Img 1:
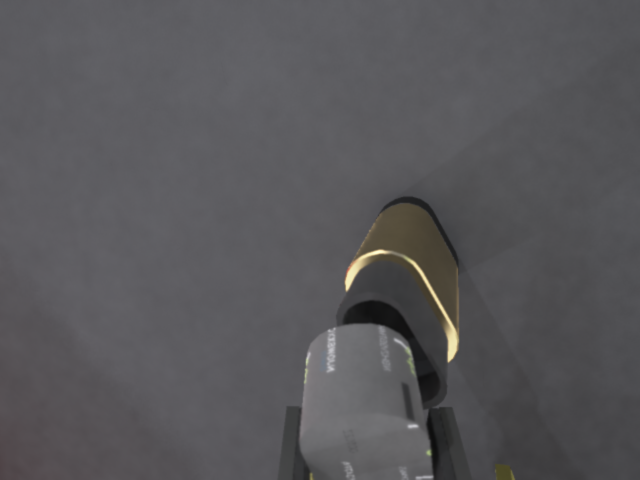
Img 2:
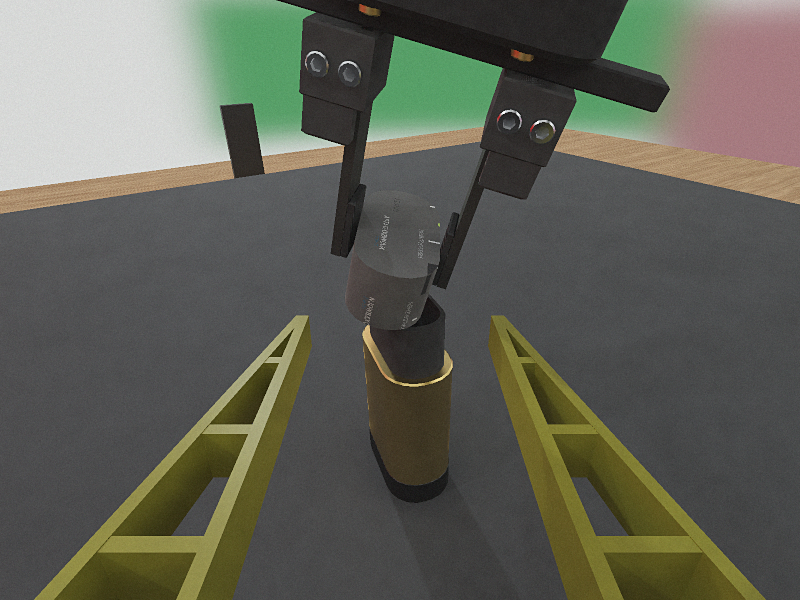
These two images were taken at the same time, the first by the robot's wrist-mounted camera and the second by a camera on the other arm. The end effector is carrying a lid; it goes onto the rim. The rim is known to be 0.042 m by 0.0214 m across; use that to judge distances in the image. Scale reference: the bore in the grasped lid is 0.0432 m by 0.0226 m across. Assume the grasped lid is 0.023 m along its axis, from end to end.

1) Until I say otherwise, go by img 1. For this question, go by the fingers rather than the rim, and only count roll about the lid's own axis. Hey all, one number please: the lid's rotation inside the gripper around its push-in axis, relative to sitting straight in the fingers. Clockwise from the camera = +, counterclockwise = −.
-8.7°
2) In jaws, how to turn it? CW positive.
+8.7°
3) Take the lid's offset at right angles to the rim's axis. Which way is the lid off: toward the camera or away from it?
Away from the camera, 4 mm.
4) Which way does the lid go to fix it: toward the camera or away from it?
Toward the camera, 4 mm.
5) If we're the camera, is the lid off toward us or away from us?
away from us
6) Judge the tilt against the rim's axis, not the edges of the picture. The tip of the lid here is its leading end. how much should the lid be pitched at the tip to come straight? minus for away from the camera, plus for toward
-8.7°
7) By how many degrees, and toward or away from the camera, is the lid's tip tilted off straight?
8.7 degrees, toward the camera.
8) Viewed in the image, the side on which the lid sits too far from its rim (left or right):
Left
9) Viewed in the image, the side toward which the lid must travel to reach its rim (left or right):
Right
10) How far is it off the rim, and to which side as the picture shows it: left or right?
5 mm to the left
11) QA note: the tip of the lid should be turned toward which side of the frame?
Right
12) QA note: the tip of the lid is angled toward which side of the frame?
Left
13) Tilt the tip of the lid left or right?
Right
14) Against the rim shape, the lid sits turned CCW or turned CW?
CW
